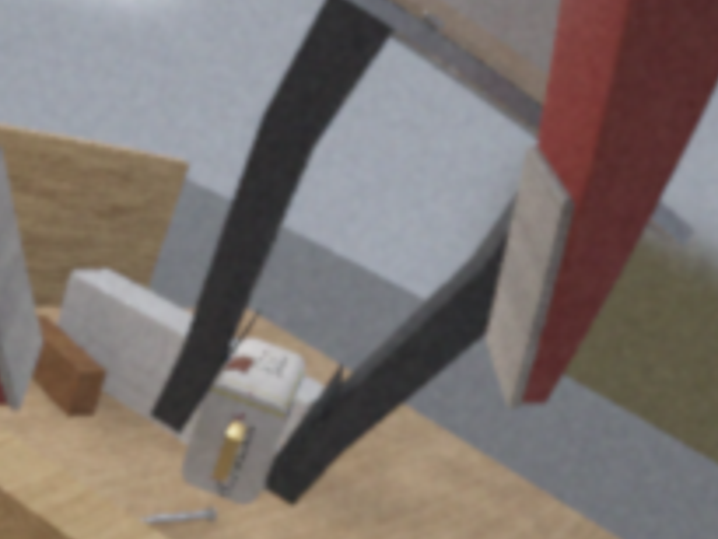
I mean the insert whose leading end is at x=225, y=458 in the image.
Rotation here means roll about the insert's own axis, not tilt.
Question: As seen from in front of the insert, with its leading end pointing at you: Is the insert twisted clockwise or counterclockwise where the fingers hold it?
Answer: Counterclockwise
